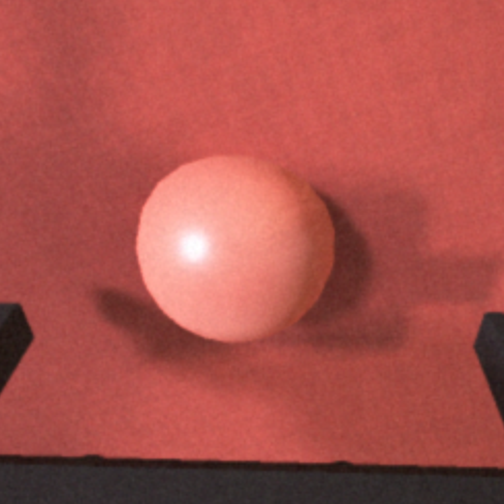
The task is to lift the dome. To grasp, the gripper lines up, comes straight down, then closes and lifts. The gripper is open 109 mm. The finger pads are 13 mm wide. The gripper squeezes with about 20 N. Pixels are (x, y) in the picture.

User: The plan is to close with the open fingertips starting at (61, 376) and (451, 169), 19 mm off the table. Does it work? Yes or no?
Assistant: No
